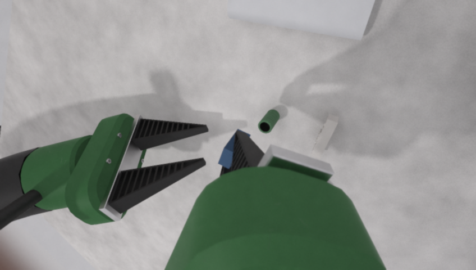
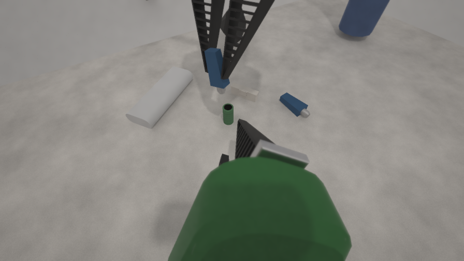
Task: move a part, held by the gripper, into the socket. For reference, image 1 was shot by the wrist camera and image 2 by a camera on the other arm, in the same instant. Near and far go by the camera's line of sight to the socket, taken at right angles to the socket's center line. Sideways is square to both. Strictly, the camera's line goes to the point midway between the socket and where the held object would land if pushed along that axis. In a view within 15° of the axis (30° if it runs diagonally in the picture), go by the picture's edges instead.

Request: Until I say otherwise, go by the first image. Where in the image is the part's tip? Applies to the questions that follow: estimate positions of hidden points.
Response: (243, 137)
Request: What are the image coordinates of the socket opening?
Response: (264, 127)
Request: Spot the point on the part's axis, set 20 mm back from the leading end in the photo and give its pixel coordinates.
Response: (236, 145)
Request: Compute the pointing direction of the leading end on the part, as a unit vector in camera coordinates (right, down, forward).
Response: [0.29, -0.29, 0.91]
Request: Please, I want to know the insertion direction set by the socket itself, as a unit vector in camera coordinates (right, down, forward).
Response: [0.41, -0.45, 0.79]
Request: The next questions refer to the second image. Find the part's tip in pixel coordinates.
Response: (222, 92)
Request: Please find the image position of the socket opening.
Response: (228, 107)
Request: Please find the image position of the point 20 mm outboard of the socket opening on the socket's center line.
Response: (227, 94)
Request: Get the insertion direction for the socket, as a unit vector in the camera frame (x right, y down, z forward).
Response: [0.01, 0.59, 0.80]
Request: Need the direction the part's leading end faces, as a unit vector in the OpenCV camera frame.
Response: [0.16, 0.72, 0.68]
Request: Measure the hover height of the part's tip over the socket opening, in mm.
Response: 30
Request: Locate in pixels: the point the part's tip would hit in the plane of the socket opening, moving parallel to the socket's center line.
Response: (223, 111)
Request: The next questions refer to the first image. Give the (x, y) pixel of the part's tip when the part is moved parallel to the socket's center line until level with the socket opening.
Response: (256, 122)
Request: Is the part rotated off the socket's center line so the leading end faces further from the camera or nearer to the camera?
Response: further
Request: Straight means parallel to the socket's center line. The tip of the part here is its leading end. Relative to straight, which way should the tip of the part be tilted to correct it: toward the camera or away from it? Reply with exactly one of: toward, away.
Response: toward
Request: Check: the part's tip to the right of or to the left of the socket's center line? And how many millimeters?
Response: 9 mm left
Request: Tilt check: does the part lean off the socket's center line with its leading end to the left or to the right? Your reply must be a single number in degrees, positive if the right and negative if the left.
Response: 0
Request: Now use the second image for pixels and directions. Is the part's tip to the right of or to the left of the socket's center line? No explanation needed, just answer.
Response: left
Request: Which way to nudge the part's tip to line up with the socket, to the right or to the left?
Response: right
